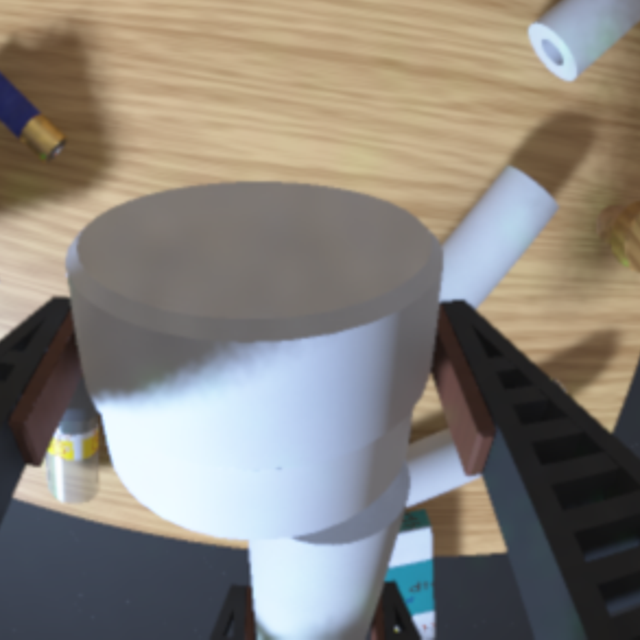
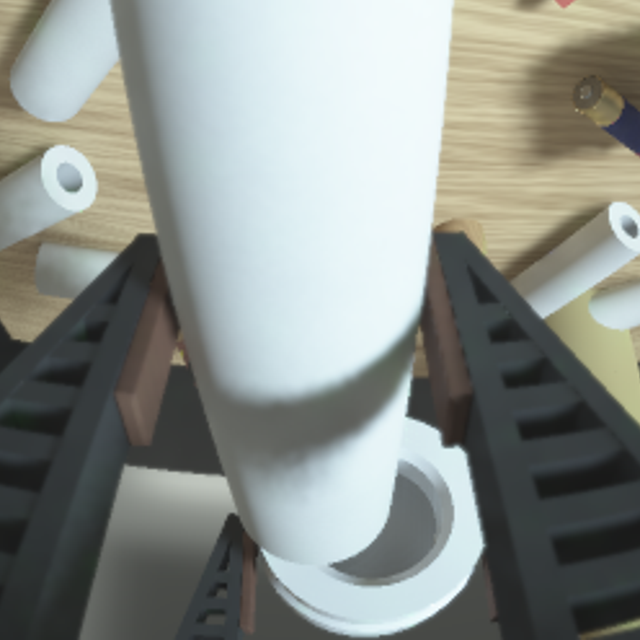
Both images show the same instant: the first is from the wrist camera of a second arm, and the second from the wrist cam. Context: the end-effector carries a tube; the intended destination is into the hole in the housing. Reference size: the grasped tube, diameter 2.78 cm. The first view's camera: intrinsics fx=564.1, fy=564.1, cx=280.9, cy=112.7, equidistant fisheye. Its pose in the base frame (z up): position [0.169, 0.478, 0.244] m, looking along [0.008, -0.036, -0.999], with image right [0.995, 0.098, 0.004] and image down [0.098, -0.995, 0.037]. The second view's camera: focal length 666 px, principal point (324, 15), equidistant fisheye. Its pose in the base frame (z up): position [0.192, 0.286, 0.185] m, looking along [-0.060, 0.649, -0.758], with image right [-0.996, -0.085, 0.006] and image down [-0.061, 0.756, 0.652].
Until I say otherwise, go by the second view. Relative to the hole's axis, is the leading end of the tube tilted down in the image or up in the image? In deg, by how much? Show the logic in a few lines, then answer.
Leading end at (313, 497)
50 mm back along its center line: (302, 349)
If it were straight, that would be at (301, 390)
The difference has a component of 42.3 px up in the image
At about 7.03 px/mm, that's 42.3 / 7.03 = 6.0 mm
Its back end leans asin(6.0 / 50) = 7° that way, so its leading end points down in the image
Answer: down, 7°
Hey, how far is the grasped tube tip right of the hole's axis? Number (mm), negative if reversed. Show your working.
Leading end at (313, 497), hole at (372, 512)
Gap along the axis ≈ 12.5 mm
Pushed straight in, it lands at (315, 512)
Its miss has a component of 57.6 px left
Scale that way ≈ 5.12 px/mm
Offset = 57.6 / 5.12 = 11.2 mm
Answer: -11.2
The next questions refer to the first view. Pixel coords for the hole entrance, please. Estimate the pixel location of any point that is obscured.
(258, 426)
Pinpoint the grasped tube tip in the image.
(327, 477)
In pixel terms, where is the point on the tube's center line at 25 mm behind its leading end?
(320, 547)
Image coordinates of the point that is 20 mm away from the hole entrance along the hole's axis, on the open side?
(260, 506)
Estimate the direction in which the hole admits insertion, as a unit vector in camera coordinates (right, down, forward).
[0.00, -0.99, -0.16]
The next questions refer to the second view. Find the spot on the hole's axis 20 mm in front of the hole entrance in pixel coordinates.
(378, 486)
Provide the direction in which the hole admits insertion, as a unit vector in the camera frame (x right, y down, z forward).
[0.01, 0.84, 0.55]
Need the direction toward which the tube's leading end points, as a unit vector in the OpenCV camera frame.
[0.02, 0.90, 0.45]
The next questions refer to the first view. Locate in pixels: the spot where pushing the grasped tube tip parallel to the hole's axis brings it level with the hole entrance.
(331, 424)
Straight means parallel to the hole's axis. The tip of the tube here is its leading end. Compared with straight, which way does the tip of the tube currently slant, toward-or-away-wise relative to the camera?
Toward the camera
